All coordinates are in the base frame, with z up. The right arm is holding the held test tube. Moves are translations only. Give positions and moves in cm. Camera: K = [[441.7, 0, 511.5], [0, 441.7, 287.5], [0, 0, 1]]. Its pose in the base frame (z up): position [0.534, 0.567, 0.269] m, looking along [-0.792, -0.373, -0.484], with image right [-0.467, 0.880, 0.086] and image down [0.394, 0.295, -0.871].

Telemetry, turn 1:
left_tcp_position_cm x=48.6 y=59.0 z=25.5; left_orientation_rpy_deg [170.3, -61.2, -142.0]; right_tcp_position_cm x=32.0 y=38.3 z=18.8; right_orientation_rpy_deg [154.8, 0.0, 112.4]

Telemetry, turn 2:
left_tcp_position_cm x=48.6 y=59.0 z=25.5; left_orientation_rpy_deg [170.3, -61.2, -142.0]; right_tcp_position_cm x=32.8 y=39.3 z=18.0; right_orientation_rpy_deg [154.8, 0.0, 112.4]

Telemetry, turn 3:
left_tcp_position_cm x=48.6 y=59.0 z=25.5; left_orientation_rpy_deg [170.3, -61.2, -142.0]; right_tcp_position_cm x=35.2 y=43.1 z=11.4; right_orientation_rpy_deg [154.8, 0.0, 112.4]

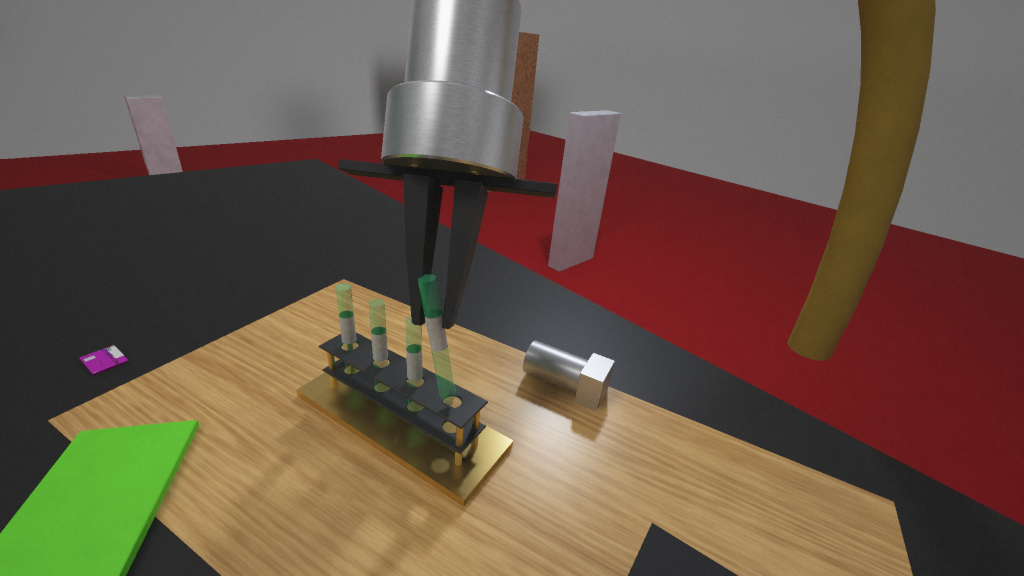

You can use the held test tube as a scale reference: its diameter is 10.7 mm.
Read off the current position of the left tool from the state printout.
x=48.6 y=59.0 z=25.5
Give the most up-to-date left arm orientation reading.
[170.3, -61.2, -142.0]
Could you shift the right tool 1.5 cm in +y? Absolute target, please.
x=35.2 y=44.6 z=11.4
